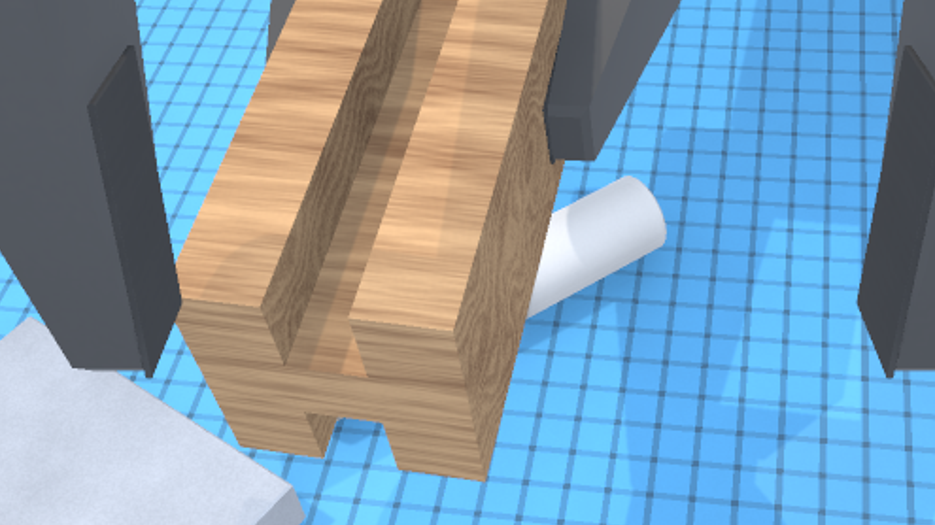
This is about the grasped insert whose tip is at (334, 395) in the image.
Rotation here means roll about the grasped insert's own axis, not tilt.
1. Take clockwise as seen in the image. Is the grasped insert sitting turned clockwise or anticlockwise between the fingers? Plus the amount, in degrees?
2 degrees clockwise
